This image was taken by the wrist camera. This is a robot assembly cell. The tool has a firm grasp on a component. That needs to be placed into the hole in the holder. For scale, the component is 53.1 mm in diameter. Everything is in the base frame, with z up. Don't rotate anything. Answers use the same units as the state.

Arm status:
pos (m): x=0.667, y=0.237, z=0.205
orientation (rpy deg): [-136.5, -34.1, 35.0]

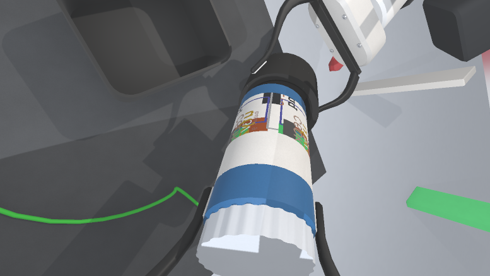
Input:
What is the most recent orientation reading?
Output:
[-136.5, -34.1, 35.0]
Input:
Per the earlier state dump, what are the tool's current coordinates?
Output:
x=0.667, y=0.237, z=0.205
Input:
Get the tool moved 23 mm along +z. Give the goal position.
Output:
x=0.667, y=0.237, z=0.228
